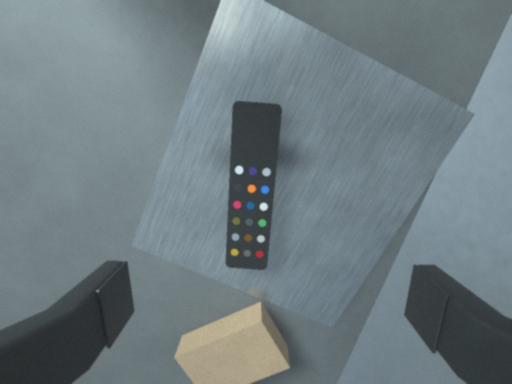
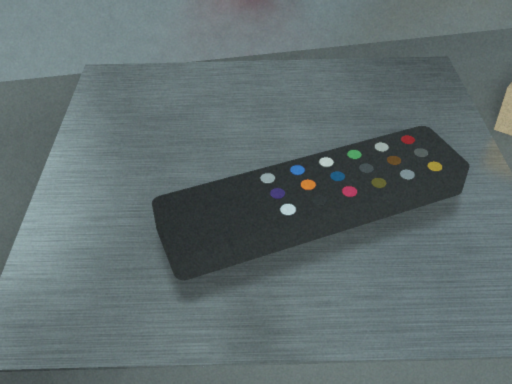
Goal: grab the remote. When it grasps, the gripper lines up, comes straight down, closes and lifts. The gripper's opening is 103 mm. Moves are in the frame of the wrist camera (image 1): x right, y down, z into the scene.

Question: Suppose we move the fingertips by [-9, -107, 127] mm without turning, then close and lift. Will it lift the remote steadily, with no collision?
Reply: Yes.

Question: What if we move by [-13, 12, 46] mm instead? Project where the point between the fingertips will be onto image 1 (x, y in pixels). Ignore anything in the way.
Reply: [240, 278]

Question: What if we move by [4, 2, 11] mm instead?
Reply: [278, 284]

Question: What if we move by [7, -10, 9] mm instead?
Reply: [285, 255]

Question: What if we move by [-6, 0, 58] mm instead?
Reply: [253, 251]
